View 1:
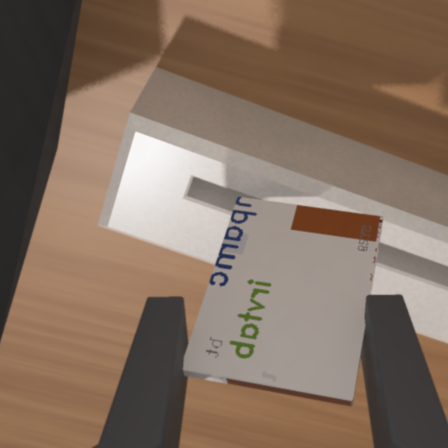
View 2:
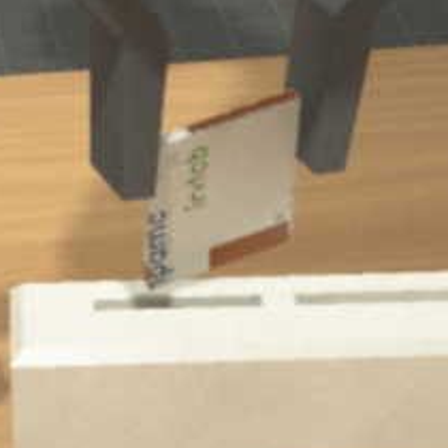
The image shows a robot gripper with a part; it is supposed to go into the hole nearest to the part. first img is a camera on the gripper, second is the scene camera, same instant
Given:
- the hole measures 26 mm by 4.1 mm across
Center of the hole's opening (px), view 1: (262, 213)
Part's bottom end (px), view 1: (309, 209)
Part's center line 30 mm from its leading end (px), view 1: (268, 374)
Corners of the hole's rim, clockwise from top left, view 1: (193, 177), (337, 228), (328, 246), (186, 197)
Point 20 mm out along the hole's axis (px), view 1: (251, 285)
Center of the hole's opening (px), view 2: (178, 300)
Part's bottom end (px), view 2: (217, 262)
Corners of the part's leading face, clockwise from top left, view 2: (144, 282), (285, 232), (291, 242), (149, 291)
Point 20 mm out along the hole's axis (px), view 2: (180, 184)
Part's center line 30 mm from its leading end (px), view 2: (221, 128)
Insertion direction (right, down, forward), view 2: [0.04, 0.82, 0.57]
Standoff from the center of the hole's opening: 3.4 mm
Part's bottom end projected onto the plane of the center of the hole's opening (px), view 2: (217, 281)
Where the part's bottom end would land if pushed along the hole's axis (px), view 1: (309, 198)
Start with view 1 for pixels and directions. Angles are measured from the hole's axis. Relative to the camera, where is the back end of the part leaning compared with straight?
Away from the camera
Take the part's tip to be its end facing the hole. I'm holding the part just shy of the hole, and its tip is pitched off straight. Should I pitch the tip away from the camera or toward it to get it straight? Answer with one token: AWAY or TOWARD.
AWAY
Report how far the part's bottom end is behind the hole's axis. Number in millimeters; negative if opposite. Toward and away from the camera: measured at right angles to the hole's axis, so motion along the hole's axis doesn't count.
-3.8
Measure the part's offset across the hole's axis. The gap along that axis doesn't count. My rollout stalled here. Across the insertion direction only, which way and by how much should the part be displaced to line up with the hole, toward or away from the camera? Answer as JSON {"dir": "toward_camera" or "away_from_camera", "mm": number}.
{"dir": "away_from_camera", "mm": 3.8}
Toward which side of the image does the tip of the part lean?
Right
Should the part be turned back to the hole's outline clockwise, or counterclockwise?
clockwise
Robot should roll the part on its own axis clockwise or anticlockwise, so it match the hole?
clockwise
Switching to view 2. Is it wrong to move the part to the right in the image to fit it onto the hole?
Yes
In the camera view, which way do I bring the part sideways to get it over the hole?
To the left
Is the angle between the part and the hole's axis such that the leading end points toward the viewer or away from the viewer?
Away
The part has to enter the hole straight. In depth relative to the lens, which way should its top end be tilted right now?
Away from the lens
